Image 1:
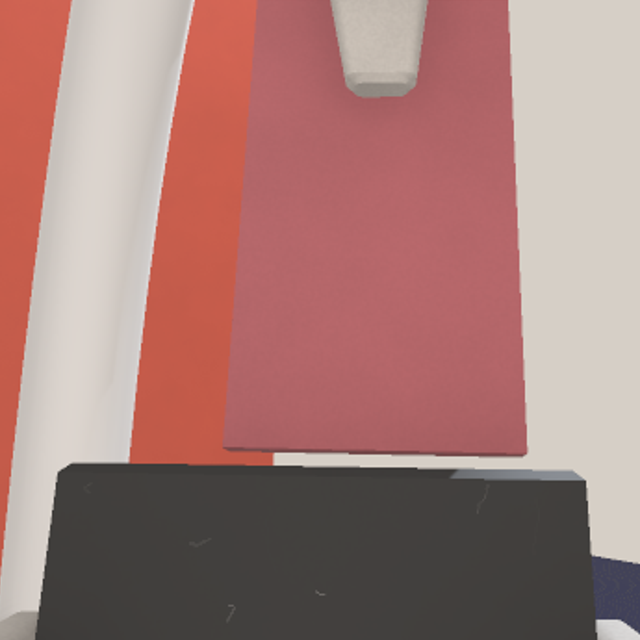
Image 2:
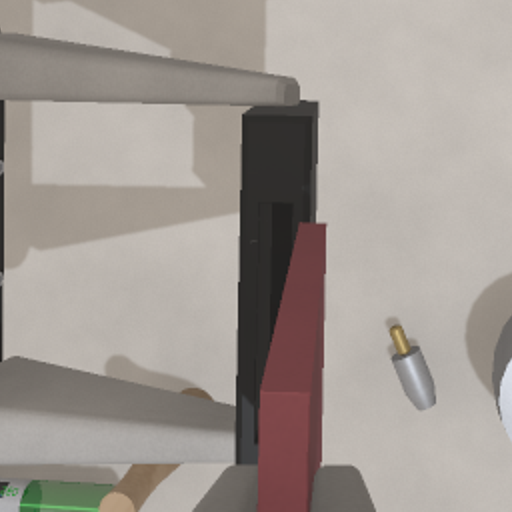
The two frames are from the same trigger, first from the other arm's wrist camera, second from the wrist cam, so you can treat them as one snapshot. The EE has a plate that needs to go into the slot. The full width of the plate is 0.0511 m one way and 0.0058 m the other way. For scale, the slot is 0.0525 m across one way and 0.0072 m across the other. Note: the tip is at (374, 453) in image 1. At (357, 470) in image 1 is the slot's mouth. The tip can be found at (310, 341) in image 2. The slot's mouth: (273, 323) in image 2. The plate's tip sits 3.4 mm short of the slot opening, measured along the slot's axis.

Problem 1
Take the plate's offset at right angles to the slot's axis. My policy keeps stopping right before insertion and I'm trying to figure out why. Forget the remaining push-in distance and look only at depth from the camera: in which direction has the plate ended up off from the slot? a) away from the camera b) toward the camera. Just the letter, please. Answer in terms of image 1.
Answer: a
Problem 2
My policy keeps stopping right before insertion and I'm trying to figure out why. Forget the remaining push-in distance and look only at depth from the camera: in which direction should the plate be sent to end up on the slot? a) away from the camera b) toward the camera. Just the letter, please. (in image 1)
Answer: b
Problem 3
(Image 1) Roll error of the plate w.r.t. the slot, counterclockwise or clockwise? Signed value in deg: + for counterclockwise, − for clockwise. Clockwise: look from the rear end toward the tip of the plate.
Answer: 0
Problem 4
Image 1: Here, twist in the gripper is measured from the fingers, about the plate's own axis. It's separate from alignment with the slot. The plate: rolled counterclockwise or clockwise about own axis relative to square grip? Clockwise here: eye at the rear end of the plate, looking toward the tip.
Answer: clockwise
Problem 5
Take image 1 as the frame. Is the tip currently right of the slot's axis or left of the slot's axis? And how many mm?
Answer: right, 2.7 mm
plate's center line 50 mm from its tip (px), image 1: (379, 183)
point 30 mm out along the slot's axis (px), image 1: (360, 289)
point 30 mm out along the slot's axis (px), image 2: (260, 375)
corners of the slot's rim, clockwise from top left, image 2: (259, 202), (292, 203), (287, 444), (254, 443)
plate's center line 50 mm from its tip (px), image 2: (298, 451)
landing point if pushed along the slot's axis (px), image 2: (311, 336)
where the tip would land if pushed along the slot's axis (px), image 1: (374, 474)
